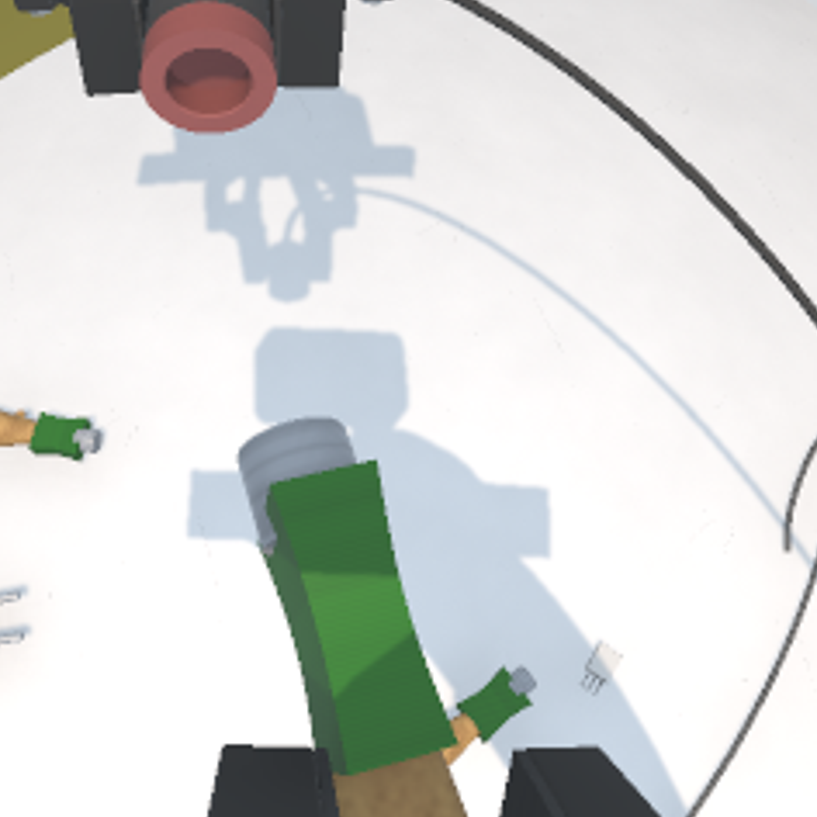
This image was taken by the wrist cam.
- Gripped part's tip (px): (290, 441)
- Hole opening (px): (208, 83)
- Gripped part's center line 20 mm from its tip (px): (348, 640)
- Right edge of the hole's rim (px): (251, 83)
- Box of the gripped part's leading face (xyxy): [238, 416, 342, 463]
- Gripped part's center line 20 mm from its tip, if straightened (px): (293, 640)
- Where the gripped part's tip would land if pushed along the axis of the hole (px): (270, 103)
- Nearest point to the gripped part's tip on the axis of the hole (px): (204, 421)

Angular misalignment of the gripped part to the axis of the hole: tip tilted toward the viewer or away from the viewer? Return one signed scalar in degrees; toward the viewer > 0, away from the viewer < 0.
9

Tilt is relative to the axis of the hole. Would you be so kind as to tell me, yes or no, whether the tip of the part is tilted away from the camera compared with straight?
No

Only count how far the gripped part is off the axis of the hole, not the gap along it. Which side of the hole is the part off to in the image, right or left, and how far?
Right, 8.2 mm

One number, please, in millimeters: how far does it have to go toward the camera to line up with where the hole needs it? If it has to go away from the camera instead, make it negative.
+3.6 mm

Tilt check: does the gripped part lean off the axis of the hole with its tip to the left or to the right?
Left
